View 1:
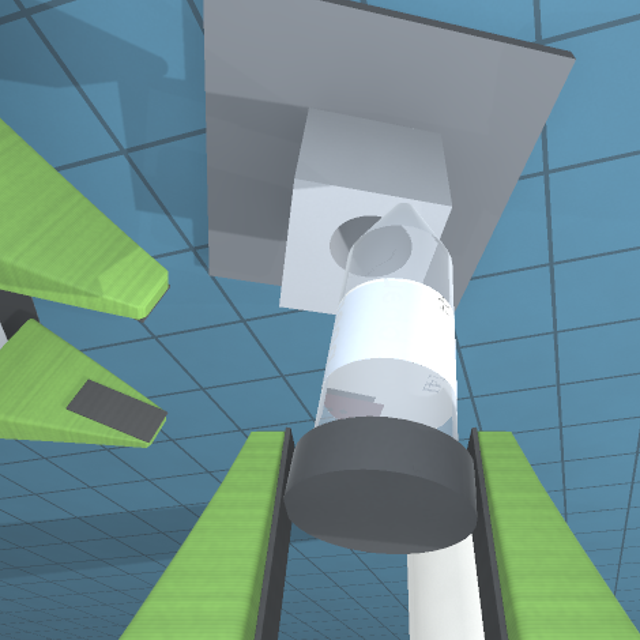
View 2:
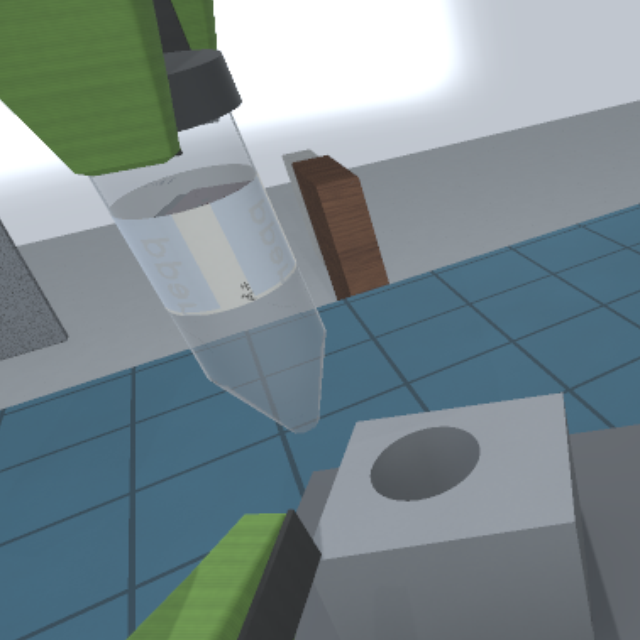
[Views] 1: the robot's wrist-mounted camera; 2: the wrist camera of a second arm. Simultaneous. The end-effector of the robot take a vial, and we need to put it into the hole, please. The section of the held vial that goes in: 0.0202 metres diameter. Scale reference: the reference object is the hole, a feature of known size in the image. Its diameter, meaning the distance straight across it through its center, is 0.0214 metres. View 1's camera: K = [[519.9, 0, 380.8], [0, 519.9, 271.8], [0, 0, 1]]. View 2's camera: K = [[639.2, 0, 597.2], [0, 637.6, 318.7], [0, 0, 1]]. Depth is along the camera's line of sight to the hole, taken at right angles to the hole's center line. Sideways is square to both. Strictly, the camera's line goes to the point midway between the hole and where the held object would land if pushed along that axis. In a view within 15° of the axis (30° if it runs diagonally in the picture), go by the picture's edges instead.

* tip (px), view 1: [403, 212]
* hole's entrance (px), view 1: [370, 248]
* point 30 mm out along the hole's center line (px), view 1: [368, 339]
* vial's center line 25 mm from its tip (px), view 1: [397, 292]
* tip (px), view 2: [305, 424]
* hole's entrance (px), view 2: [425, 461]
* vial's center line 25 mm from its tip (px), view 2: [250, 317]
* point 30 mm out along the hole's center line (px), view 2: [386, 330]
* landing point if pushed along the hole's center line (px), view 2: [322, 465]
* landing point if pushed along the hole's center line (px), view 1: [402, 184]

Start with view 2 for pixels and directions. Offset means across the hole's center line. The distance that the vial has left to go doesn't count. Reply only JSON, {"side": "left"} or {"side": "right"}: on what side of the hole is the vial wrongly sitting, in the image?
{"side": "left"}

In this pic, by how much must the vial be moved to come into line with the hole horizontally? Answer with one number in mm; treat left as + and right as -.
-18 mm

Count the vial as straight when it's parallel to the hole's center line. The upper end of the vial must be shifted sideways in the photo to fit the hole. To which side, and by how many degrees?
Right, 3.2°

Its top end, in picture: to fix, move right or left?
right

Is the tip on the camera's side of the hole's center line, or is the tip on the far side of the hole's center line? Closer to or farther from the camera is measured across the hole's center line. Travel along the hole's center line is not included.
far side

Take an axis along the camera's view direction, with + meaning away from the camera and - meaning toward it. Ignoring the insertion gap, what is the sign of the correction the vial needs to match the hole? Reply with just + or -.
-

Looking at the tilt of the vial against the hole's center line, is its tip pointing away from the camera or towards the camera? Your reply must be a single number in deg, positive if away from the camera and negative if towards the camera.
4.1

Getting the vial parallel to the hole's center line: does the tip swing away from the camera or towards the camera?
towards

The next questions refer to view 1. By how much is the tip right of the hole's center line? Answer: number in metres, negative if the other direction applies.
0.008

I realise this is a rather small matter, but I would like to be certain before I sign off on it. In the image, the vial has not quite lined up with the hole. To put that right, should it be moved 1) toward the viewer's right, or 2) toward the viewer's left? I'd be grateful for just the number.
2
